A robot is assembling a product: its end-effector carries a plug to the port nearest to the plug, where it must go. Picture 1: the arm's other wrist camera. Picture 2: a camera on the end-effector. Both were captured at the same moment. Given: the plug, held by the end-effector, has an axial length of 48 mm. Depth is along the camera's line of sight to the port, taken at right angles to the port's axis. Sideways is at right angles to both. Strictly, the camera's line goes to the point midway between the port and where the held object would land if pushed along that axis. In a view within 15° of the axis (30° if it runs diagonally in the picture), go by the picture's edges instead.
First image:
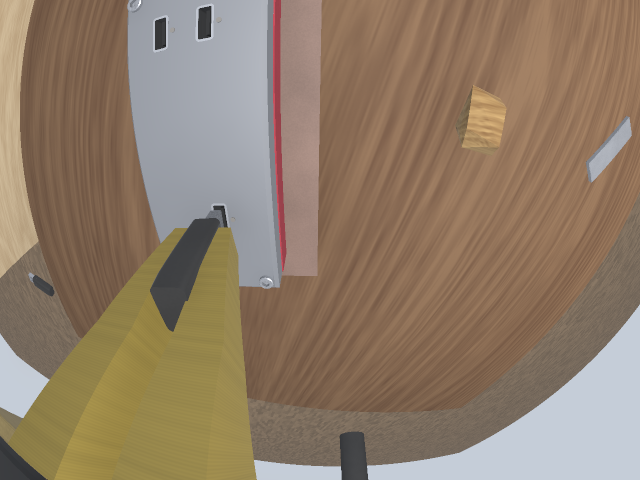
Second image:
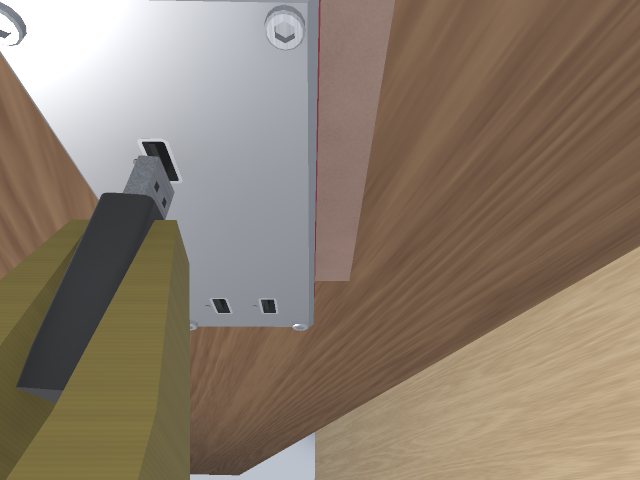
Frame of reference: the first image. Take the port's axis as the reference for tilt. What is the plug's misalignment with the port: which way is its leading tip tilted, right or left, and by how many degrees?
Left, 2 degrees

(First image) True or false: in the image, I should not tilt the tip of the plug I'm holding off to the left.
True

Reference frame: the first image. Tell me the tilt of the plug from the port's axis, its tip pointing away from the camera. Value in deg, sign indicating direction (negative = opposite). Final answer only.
3

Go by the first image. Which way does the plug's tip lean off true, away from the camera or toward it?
Away

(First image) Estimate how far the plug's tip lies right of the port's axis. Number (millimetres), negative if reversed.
0.0
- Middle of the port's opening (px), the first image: (220, 219)
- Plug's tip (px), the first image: (218, 223)
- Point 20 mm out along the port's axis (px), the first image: (203, 246)
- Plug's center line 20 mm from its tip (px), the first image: (203, 251)
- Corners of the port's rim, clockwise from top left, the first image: (212, 205), (224, 205), (228, 232), (217, 232)
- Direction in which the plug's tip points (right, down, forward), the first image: [-0.08, -0.51, 0.86]
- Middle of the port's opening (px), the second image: (161, 162)
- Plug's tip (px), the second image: (157, 174)
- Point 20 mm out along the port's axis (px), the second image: (139, 234)
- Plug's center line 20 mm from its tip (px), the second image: (128, 250)
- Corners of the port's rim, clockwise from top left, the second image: (141, 141), (164, 141), (179, 180), (158, 180)
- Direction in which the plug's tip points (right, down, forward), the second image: [0.07, -0.84, 0.55]
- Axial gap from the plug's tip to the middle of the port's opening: 3.7 mm
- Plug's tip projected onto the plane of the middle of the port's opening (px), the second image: (161, 162)
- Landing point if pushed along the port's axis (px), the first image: (220, 219)
